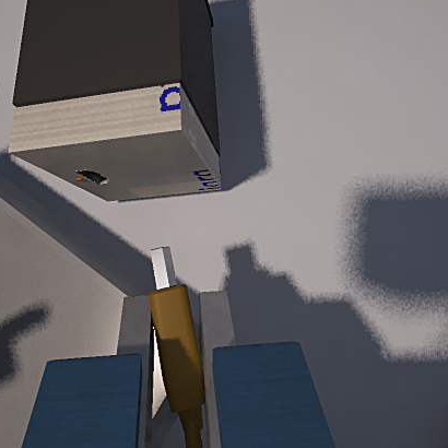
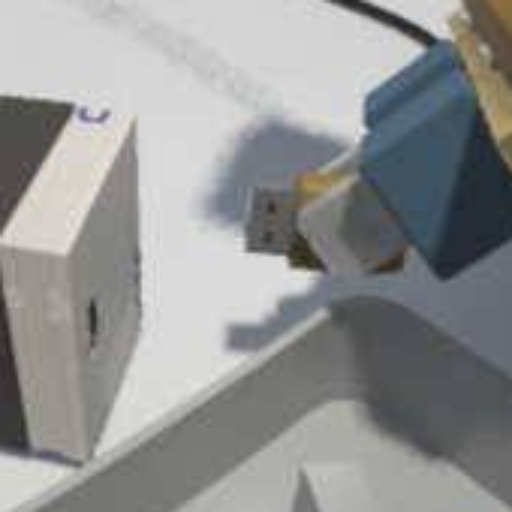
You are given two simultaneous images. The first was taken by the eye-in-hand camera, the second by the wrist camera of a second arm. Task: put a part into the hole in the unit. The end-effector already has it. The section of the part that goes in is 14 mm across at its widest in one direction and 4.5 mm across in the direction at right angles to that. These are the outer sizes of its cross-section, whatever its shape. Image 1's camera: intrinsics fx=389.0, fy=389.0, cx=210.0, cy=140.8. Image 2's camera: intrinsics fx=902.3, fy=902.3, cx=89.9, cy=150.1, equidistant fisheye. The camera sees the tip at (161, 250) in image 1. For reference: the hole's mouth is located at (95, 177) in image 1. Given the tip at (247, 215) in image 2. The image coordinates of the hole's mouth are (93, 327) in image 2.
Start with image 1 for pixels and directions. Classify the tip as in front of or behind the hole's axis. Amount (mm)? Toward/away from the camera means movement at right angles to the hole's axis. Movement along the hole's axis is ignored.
In front, 21.1 mm
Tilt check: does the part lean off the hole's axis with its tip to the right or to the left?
Left
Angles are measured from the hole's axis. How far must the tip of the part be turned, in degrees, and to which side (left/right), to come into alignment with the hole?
9.8 degrees, right
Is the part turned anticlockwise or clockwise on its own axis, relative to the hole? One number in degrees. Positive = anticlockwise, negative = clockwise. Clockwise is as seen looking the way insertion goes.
-15.5
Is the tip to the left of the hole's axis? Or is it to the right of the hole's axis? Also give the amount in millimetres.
Right, 18.0 mm
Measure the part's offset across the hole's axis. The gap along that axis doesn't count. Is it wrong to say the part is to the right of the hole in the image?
No
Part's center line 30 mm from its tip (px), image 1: (185, 386)
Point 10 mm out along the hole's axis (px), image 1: (93, 209)
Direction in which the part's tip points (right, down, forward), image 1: [-0.22, -0.92, 0.33]
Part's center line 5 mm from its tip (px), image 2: (273, 218)
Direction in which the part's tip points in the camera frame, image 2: [-0.99, -0.09, 0.11]
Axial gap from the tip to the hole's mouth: 25.0 mm
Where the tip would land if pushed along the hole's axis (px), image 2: (126, 199)
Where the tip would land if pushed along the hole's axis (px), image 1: (159, 154)
